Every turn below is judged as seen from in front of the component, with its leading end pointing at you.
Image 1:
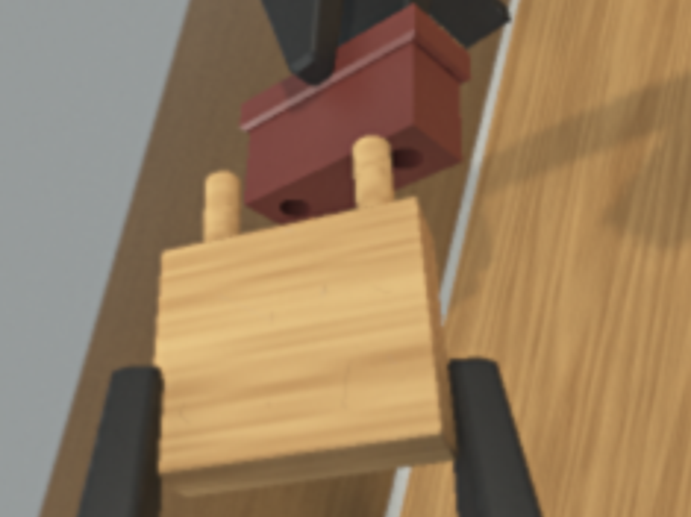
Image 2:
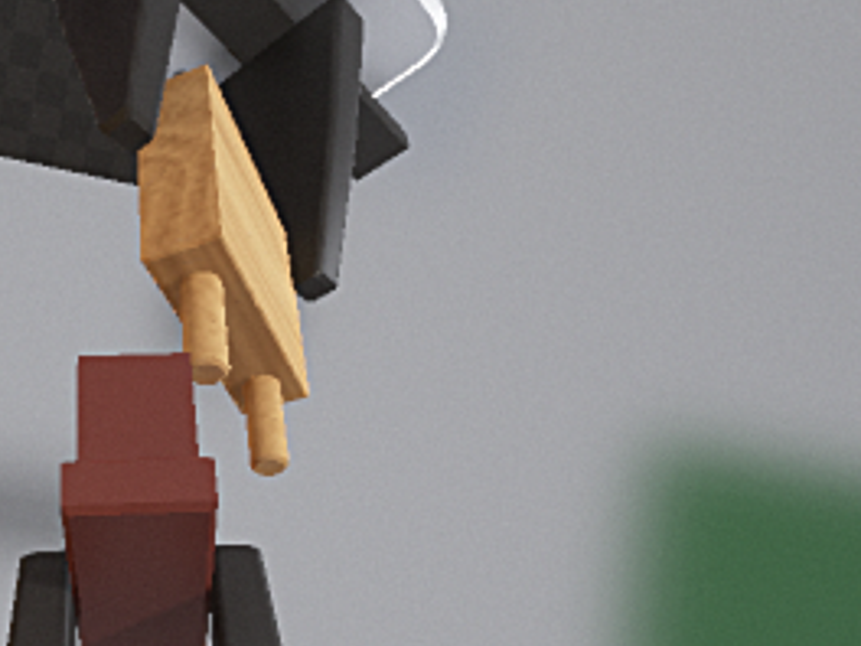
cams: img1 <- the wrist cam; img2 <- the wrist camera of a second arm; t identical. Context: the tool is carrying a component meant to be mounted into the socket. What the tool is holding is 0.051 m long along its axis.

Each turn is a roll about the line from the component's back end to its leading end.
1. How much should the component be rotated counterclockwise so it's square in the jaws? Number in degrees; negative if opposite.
+18.7

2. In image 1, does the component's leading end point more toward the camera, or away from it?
Away

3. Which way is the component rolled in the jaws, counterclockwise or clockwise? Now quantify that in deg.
Clockwise, 18.7°
